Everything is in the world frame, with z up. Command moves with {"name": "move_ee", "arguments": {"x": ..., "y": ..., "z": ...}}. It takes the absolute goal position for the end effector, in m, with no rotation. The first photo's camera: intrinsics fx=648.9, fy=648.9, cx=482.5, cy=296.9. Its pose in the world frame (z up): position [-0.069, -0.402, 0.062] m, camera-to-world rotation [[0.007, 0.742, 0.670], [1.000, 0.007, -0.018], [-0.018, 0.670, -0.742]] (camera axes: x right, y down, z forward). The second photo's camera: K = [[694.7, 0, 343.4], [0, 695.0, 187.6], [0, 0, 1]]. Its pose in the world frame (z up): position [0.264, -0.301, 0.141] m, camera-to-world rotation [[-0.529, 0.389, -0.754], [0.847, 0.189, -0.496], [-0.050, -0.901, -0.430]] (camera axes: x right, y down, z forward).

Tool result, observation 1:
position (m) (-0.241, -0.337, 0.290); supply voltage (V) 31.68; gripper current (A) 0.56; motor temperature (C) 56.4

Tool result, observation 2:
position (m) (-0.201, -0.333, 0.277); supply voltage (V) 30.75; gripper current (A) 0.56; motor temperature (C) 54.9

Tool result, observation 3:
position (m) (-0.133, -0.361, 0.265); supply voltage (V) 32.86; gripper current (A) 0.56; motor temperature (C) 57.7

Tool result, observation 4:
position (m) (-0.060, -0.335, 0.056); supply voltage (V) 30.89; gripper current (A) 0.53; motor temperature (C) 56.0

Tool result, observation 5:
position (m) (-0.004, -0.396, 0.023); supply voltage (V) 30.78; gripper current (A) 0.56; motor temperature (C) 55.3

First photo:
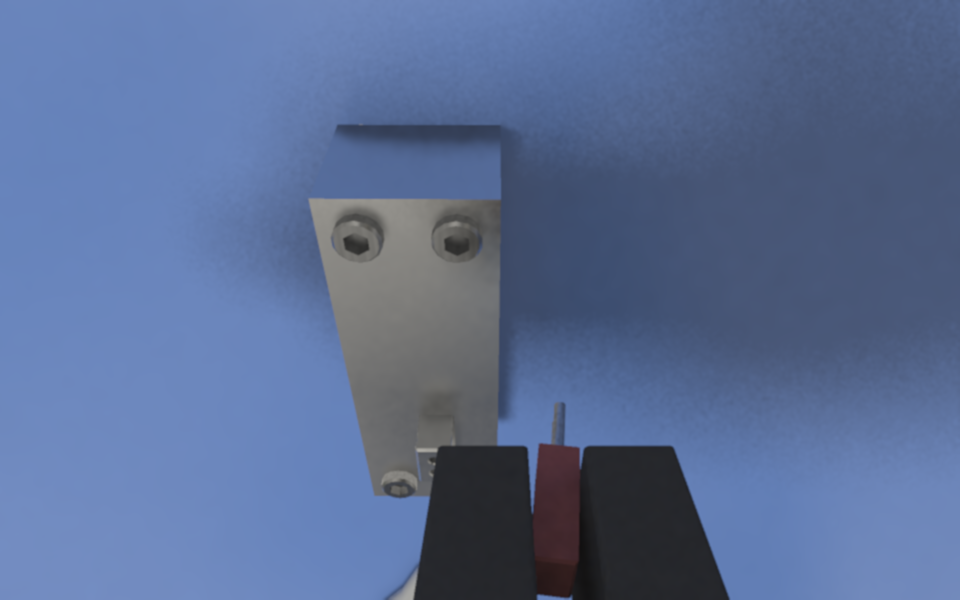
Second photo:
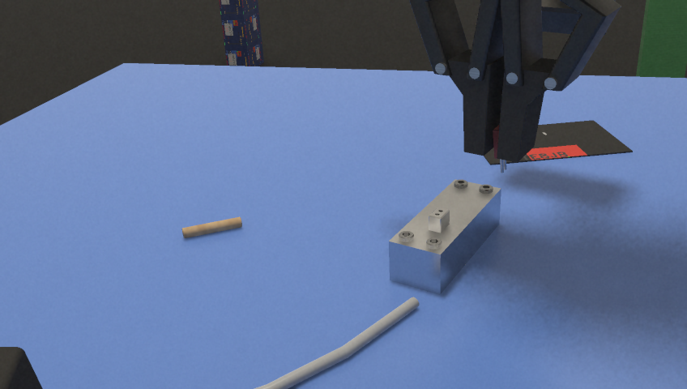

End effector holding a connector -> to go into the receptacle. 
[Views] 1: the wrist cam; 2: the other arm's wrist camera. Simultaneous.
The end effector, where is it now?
(-0.004, -0.396, 0.023)

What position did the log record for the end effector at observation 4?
(-0.060, -0.335, 0.056)

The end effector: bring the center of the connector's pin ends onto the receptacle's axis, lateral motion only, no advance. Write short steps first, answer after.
Now at (-0.004, -0.396, 0.023)
Move by (0.029, -0.018, 0.000)
x: -0.004 + 0.029 = 0.025
y: -0.396 - 0.018 = -0.414
z: 0.023 + 0.000 = 0.023
Final answer: {"name": "move_ee", "arguments": {"x": 0.025, "y": -0.414, "z": 0.023}}

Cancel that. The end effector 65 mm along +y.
{"name": "move_ee", "arguments": {"x": -0.004, "y": -0.331, "z": 0.023}}
